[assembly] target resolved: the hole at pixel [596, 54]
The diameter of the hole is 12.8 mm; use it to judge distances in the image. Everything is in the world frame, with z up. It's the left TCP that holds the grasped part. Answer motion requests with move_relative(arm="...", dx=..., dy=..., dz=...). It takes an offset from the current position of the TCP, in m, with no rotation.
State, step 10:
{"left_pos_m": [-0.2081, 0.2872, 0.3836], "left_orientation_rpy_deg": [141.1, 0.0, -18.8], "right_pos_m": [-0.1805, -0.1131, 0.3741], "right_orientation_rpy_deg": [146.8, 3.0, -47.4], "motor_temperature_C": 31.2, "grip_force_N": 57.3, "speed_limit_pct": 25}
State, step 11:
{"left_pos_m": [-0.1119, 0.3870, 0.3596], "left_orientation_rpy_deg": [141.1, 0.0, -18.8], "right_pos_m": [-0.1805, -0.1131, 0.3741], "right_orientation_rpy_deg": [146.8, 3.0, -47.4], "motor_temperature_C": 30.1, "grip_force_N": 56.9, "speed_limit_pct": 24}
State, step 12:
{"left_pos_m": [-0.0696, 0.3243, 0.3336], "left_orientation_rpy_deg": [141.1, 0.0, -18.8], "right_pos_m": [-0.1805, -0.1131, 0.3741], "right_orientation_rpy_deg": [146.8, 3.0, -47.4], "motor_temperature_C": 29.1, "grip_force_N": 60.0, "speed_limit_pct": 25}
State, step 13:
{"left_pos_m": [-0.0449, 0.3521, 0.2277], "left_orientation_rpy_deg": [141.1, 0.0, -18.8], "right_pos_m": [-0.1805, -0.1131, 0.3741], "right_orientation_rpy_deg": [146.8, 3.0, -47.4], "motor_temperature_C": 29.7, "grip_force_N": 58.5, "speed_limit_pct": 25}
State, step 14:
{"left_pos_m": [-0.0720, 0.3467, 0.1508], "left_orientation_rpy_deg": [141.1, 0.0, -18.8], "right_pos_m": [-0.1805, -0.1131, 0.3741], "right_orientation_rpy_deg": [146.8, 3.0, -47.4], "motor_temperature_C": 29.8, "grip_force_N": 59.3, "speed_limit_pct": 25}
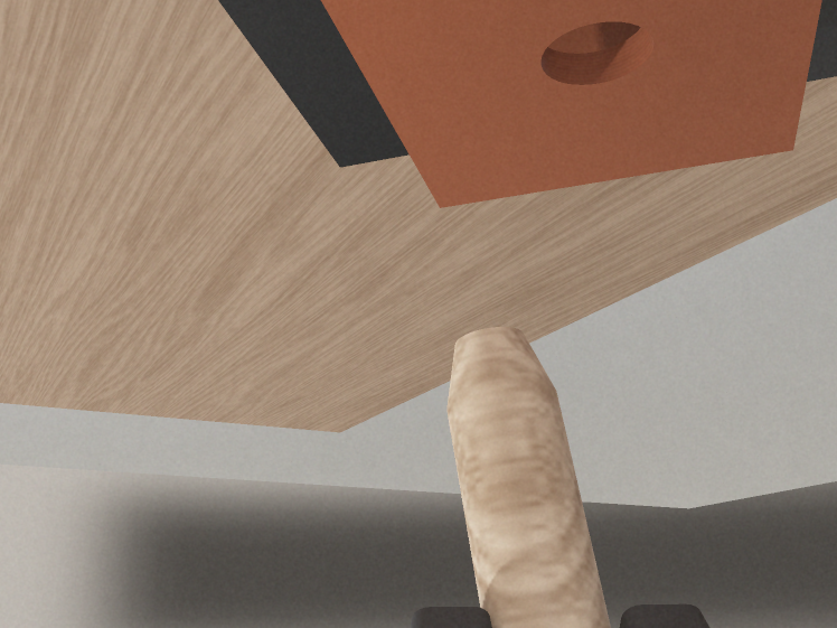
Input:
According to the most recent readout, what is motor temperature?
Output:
29.8 C
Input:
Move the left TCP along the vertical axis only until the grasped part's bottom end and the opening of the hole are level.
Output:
move_relative(arm="left", dx=0.0000, dy=0.0000, dz=-0.0321)
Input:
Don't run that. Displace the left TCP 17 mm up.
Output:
move_relative(arm="left", dx=0.0000, dy=0.0000, dz=0.0170)
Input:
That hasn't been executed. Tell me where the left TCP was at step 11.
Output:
[-0.1119, 0.3870, 0.3596]
